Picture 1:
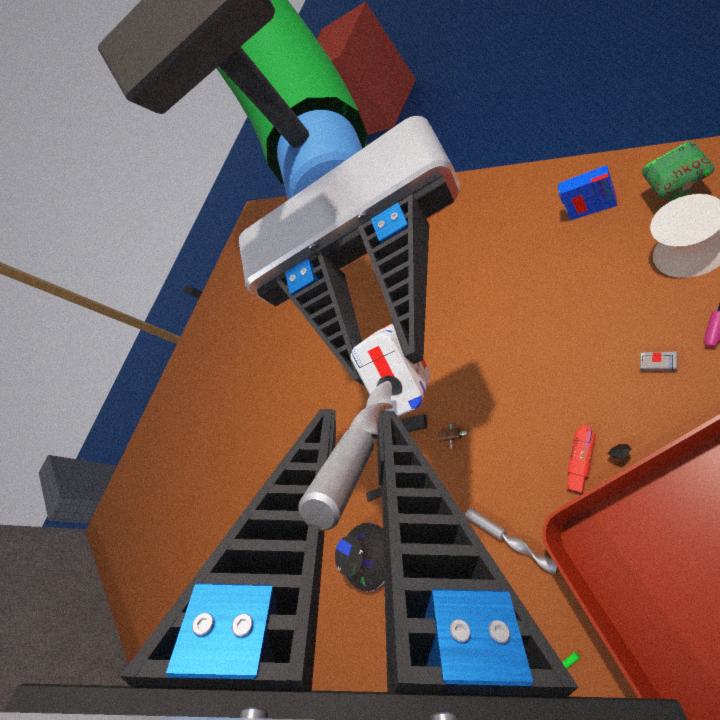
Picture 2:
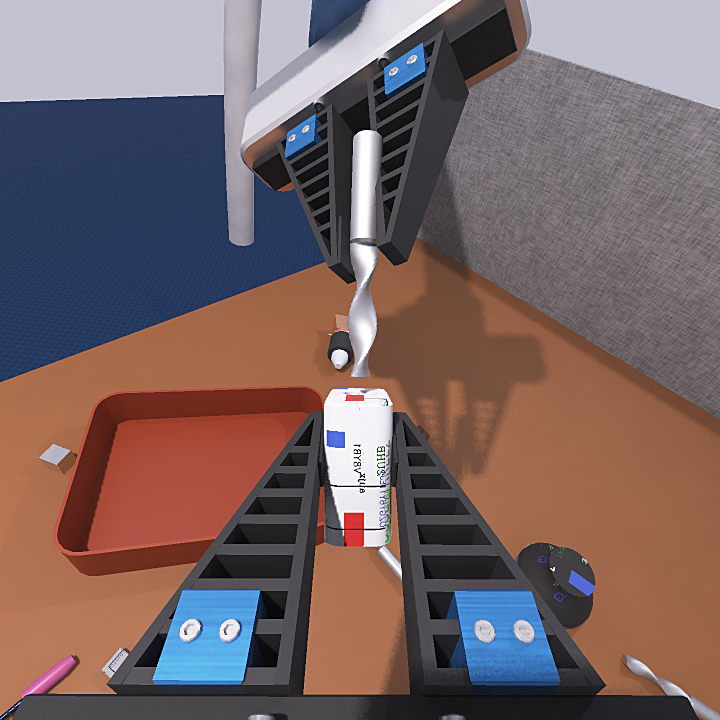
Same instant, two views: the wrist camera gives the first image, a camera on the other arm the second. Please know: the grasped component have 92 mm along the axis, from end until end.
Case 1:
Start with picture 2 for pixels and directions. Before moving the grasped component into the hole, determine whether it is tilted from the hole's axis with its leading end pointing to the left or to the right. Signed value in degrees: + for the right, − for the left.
-1
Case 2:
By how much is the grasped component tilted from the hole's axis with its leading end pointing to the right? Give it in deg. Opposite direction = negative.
-1
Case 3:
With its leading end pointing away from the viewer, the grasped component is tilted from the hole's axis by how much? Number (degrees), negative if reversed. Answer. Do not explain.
-2
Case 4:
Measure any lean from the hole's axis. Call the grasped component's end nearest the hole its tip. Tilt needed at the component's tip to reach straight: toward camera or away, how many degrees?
Away, 2°
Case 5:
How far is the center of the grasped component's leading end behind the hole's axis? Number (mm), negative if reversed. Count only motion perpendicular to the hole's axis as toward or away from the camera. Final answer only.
-0.2
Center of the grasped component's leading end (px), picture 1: (386, 392)
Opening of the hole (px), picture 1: (389, 388)
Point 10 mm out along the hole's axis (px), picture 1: (385, 394)
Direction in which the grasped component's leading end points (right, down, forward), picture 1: [0.26, -0.27, 0.93]
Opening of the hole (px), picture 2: (360, 392)
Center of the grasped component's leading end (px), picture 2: (360, 376)
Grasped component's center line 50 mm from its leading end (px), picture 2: (364, 245)
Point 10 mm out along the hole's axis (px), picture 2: (360, 366)
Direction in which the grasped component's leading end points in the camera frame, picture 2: [-0.03, 1.00, 0.01]
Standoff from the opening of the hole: 6.4 mm
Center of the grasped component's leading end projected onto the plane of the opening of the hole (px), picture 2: (360, 392)
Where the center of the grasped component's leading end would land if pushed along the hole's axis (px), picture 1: (389, 388)
